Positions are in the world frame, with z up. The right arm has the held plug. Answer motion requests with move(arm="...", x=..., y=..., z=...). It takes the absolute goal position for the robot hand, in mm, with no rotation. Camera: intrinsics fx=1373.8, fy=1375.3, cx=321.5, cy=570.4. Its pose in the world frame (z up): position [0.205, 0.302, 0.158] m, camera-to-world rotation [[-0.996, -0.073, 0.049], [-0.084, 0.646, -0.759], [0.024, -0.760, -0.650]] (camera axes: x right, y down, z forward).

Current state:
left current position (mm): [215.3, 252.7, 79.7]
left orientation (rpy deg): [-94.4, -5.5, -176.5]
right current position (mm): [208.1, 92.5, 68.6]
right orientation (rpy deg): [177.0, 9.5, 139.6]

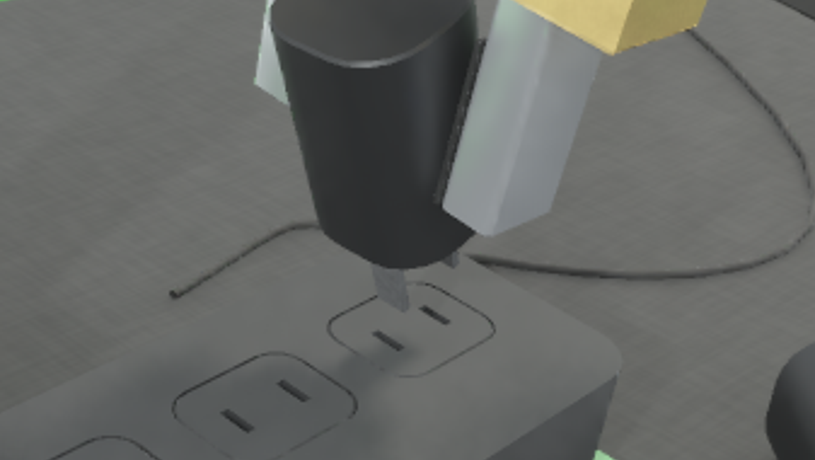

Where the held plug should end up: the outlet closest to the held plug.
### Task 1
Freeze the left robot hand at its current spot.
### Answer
move(arm="left", x=215.3, y=252.7, z=79.7)
